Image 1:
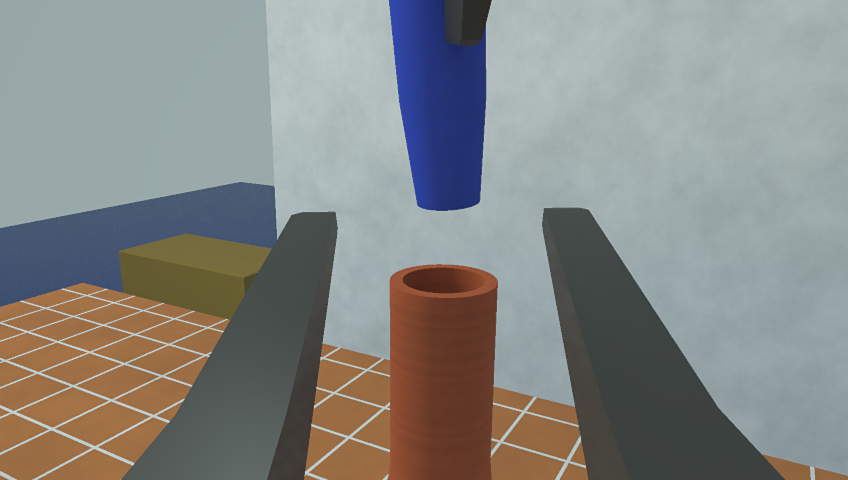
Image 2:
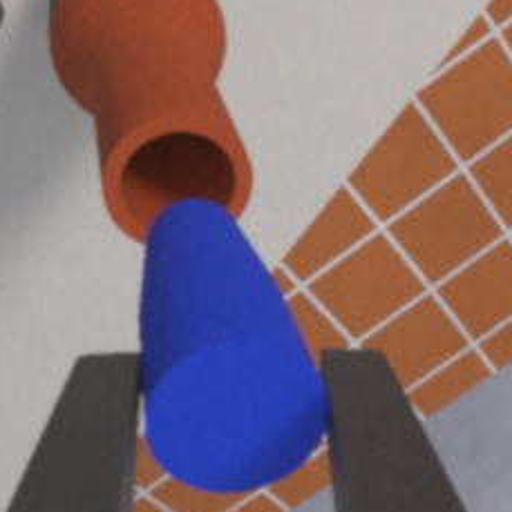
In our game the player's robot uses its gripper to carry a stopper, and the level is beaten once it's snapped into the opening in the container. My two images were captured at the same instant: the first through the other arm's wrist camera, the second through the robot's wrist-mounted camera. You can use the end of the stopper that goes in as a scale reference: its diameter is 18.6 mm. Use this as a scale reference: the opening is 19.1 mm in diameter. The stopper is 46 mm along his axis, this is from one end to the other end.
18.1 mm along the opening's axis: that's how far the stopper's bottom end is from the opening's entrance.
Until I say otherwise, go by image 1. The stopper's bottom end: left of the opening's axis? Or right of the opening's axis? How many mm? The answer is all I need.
1 mm right

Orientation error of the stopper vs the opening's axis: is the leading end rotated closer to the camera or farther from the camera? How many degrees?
4° farther

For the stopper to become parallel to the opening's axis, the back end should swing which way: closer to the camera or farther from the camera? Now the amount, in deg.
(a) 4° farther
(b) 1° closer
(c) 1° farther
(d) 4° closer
a

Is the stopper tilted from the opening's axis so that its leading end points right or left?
Right

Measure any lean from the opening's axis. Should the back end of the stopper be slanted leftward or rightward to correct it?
It should be slanted rightward.

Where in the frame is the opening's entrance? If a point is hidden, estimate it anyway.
(443, 279)

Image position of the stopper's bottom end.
(448, 202)

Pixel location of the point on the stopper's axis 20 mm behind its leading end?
(443, 111)

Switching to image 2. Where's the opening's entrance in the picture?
(178, 184)

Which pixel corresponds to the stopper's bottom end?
(193, 243)

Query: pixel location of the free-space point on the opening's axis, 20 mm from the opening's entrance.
(194, 245)

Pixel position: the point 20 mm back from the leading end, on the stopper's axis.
(209, 307)

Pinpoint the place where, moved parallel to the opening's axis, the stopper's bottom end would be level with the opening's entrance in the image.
(178, 189)

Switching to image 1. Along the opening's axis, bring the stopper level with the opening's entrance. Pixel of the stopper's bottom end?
(446, 279)

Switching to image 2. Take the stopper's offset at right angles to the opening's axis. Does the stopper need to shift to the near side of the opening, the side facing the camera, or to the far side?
near
